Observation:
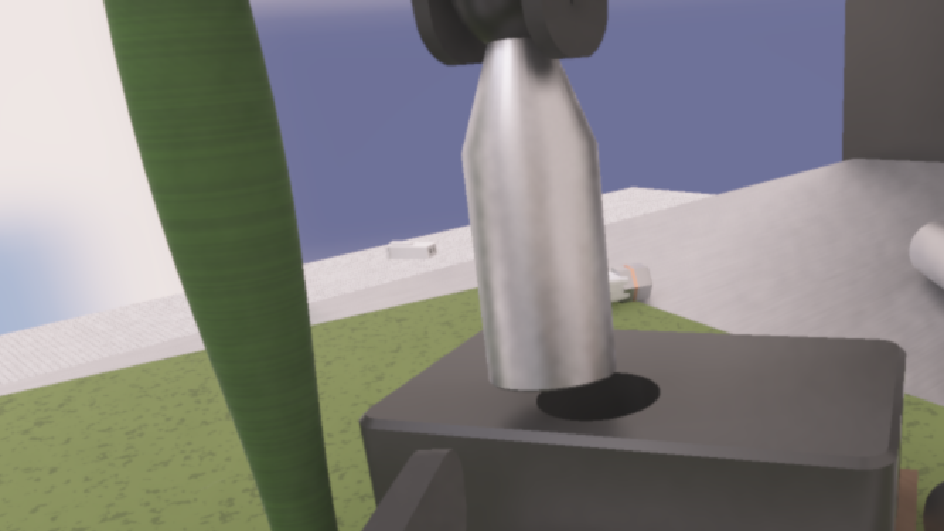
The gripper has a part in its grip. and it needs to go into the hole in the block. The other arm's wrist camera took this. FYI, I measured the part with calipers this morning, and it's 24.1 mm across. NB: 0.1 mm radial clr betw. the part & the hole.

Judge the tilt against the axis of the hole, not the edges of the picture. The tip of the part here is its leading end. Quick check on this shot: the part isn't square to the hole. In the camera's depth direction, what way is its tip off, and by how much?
Toward the camera, 8°
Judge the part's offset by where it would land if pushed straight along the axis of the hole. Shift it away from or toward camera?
Away
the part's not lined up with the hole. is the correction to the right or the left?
to the right
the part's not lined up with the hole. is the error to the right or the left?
to the left
